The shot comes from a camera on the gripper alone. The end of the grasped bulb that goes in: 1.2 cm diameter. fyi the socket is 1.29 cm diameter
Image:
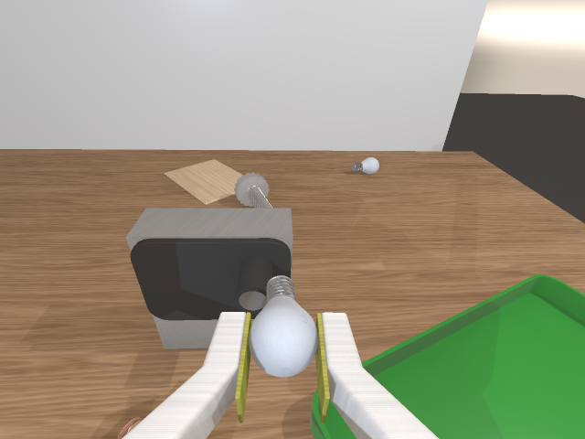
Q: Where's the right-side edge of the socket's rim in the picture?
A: (266, 301)
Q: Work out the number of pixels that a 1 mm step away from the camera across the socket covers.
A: 1.5
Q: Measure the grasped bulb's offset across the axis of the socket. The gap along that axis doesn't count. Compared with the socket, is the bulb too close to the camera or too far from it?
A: Too close
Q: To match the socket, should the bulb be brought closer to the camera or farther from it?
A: Farther
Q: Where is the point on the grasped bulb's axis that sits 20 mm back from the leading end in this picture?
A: (282, 323)
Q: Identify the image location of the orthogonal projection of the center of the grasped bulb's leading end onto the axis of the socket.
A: (252, 307)
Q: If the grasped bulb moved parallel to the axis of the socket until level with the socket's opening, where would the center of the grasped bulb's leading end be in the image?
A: (280, 279)
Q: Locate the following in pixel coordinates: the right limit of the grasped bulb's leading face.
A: (293, 285)
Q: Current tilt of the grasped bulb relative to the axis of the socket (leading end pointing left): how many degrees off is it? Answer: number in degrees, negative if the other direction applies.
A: 2
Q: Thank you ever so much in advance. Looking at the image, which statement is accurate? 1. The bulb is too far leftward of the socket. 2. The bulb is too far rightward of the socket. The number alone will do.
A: 2
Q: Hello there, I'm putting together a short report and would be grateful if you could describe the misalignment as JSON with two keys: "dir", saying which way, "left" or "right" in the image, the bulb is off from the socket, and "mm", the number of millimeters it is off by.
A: {"dir": "right", "mm": 11.7}
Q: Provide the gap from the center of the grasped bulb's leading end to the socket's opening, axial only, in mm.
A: 3.7 mm
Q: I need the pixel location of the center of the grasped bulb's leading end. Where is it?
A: (280, 285)
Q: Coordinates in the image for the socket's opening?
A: (252, 300)
